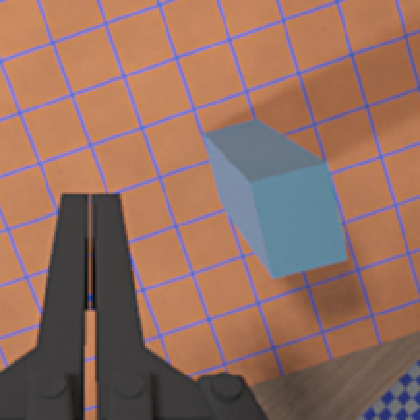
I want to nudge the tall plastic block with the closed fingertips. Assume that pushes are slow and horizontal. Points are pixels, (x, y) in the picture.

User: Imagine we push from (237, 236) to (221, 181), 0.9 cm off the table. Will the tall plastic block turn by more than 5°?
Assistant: Yes.
